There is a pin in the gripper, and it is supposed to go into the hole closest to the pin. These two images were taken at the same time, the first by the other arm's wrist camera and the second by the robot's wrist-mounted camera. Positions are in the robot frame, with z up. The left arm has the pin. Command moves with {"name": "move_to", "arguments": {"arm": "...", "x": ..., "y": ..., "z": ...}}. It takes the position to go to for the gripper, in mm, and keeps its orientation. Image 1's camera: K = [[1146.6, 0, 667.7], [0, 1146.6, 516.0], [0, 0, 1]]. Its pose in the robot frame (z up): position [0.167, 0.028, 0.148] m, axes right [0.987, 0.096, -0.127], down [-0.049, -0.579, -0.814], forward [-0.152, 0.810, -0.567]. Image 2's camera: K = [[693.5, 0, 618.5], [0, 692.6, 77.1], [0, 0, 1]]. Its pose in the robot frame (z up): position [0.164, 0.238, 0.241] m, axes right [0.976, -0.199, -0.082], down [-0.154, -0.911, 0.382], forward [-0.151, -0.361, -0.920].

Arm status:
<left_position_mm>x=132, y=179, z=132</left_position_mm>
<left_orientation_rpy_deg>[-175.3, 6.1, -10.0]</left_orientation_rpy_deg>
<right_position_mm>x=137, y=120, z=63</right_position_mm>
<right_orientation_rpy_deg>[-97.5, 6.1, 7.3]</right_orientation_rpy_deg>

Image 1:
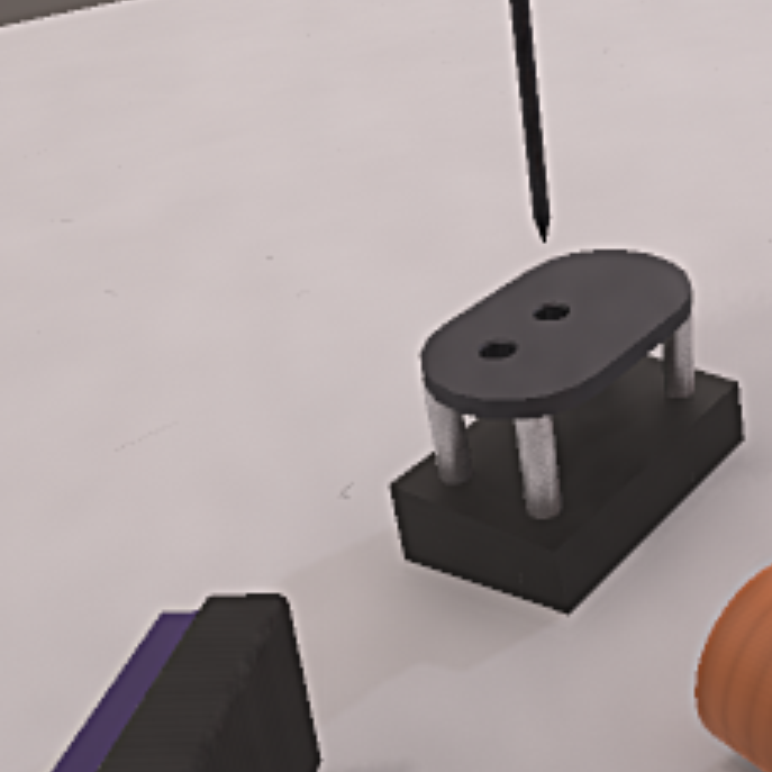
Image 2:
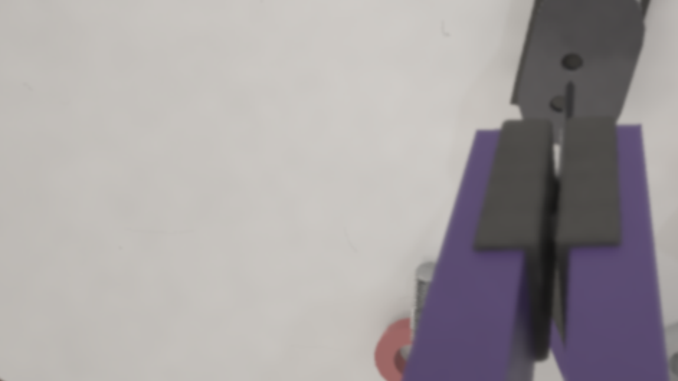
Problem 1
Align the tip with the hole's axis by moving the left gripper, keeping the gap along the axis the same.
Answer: {"name": "move_to", "arguments": {"arm": "left", "x": 132, "y": 179, "z": 132}}

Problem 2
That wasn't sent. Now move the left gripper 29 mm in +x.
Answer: {"name": "move_to", "arguments": {"arm": "left", "x": 161, "y": 179, "z": 132}}
